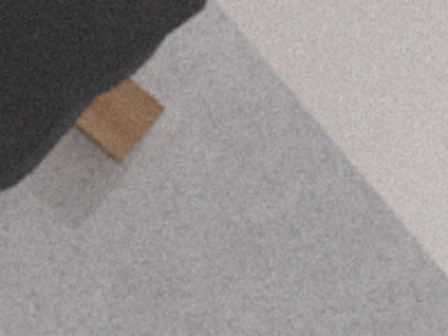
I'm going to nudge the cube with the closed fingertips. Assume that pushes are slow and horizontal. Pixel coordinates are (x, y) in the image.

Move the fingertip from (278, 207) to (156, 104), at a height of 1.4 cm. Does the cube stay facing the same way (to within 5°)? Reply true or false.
false
